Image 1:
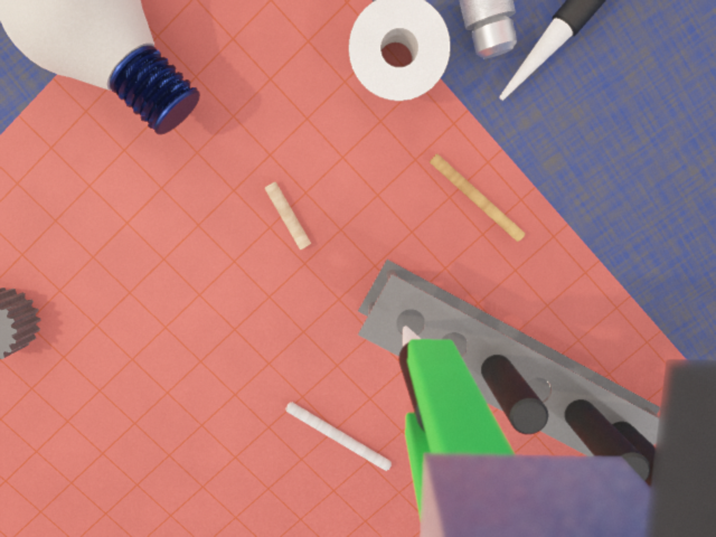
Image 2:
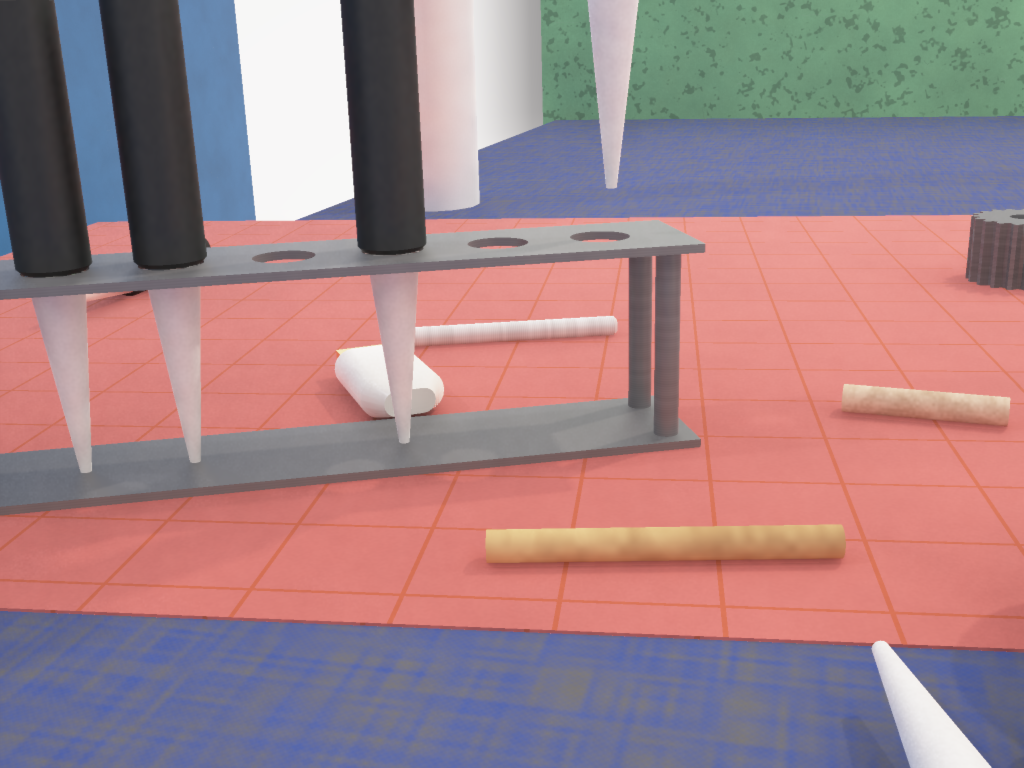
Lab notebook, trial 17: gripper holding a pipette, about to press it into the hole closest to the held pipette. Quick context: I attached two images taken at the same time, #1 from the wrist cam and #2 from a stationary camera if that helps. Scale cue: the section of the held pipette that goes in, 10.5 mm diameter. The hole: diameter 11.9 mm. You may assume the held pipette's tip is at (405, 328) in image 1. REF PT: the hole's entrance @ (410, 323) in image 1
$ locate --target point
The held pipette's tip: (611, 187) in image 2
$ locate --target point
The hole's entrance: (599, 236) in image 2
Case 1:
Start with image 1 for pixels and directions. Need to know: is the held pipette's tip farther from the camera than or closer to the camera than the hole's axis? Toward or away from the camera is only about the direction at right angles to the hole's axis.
Closer

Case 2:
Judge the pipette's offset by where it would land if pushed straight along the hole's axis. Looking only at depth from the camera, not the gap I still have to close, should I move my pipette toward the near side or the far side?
Toward the far side.

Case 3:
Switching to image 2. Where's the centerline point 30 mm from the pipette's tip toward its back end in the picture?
(612, 28)

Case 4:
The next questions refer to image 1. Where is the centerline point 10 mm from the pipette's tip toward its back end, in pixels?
(408, 335)

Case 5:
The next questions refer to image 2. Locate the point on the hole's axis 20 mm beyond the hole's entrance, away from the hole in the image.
(599, 133)

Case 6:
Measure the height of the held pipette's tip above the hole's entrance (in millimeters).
9.4 mm

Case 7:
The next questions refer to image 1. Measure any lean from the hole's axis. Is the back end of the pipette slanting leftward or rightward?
It slants rightward.

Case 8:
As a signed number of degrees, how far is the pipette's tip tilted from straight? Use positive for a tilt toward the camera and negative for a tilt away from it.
-2°

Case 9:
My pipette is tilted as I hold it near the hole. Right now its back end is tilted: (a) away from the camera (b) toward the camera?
b

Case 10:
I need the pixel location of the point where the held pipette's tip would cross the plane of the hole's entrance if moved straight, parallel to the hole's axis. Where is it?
(403, 322)

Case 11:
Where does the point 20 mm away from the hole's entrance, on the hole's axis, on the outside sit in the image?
(415, 337)

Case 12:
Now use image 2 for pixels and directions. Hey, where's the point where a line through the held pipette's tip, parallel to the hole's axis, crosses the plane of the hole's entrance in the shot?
(611, 234)

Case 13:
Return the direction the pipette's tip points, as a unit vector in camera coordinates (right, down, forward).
[0.02, 0.94, 0.35]

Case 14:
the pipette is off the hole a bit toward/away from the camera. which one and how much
away, 1.8 mm

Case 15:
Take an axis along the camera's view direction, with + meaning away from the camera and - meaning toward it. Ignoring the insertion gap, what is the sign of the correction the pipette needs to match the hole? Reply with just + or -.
-
